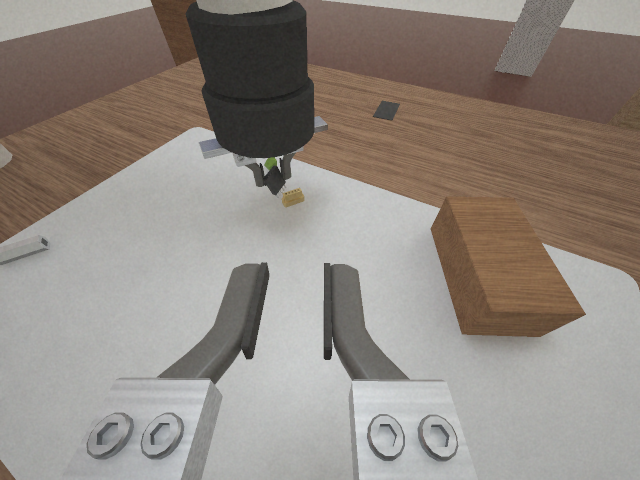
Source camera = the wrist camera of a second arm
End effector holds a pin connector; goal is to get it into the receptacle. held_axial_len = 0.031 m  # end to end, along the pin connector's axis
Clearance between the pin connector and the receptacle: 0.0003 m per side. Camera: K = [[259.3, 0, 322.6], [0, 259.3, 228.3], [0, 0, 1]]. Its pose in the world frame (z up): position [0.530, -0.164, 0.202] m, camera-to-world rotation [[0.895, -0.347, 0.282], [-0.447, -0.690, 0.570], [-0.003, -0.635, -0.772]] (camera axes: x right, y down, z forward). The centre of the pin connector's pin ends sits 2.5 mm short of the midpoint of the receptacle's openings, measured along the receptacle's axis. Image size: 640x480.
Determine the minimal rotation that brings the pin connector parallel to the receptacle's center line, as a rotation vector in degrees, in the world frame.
[0, 16, 0]
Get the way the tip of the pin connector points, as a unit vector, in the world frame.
[0.27, 0.00, -0.96]
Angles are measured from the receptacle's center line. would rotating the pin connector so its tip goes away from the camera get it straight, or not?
no
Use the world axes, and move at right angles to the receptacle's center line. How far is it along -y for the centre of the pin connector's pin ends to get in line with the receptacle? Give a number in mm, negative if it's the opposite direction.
0.7
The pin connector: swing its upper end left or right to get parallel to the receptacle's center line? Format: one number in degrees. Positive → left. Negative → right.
-15
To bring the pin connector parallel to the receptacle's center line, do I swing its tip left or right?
left
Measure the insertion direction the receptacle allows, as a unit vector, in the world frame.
[0.00, 0.00, -1.00]
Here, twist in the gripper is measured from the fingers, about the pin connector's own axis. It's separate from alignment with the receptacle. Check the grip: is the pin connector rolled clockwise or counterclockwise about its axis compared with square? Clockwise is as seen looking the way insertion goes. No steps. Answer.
counterclockwise
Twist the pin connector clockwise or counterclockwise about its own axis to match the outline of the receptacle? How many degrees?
31° clockwise
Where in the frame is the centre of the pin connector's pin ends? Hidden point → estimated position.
(282, 192)
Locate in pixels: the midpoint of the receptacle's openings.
(292, 191)
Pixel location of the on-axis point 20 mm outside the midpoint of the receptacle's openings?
(290, 176)
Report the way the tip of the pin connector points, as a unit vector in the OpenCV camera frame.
[0.25, 0.52, 0.82]
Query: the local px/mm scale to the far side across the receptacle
0.6
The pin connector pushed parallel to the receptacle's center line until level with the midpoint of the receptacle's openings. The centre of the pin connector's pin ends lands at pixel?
(282, 194)
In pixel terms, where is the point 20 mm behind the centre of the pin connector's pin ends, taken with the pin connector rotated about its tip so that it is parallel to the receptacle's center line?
(279, 177)
